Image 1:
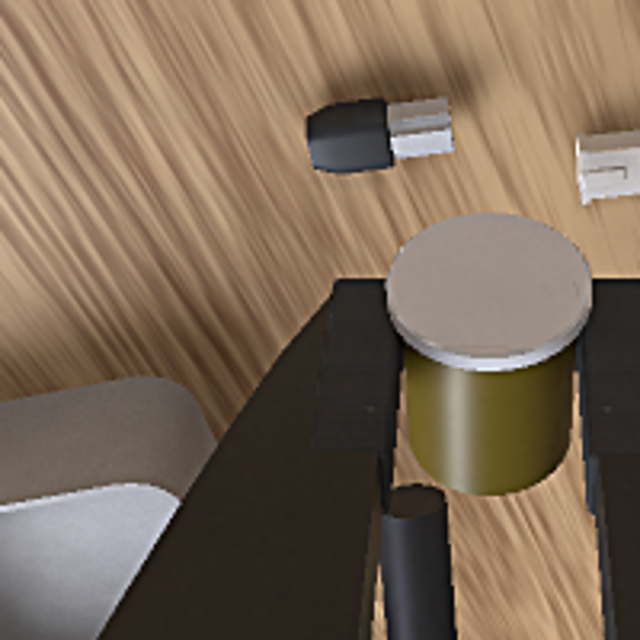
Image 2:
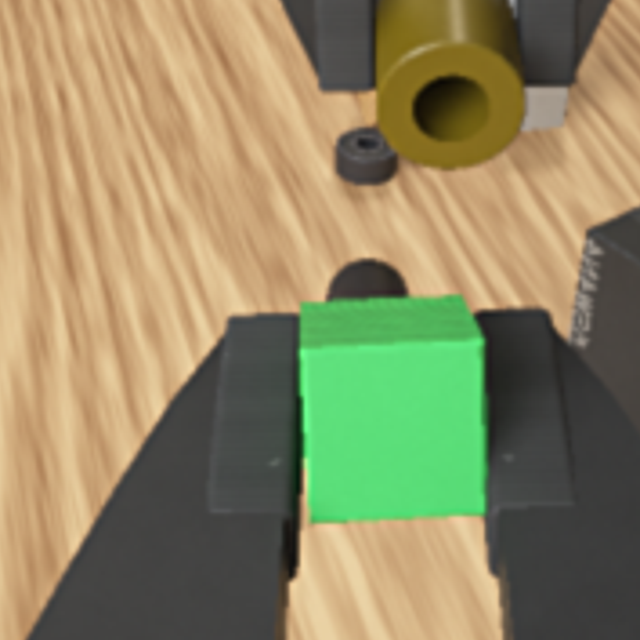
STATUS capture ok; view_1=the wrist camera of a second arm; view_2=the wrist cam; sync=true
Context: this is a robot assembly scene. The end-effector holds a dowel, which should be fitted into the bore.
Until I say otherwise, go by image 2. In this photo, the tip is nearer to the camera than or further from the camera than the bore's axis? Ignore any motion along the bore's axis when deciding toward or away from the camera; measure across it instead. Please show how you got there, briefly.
Image 2: tip at (367, 299), bore at (451, 109)
Image 1: tip at (410, 500), bore at (490, 430)
Let g be the gap along the axis, d the offset away from image 2's camera, and s the offset to the right in image 2
s ≈ -12.9 mm
In image 2 it looks 24.9 mm out along the axis: 0.53 g + 0.84 d + 0.04 s = 24.9
In image 1 it looks 10.9 mm out along the axis: 0.63 g - 0.78 d + 0.02 s = 10.9
Solving: g = 31.0 mm, d = 10.7 mm
=> Further
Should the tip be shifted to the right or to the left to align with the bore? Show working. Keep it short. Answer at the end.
Tip at (367, 299), bore at (451, 109)
Gap along the axis ≈ 30.9 mm
Pushed straight in, it lands at (367, 171)
Its miss has a component of 85.7 px to the left
Scale that way ≈ 6.62 px/mm
Offset = 85.7 / 6.62 = 12.9 mm
=> Right
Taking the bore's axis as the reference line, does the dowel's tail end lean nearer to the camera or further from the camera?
Nearer
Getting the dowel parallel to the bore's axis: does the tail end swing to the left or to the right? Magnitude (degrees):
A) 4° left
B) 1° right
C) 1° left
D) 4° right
A
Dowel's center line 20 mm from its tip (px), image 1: (420, 612)
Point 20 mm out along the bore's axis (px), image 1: (490, 517)
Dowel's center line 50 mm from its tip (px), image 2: (390, 406)
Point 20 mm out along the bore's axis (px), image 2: (457, 186)
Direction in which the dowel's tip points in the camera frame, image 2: [-0.04, -0.19, 0.98]
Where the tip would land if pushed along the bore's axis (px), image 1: (401, 371)
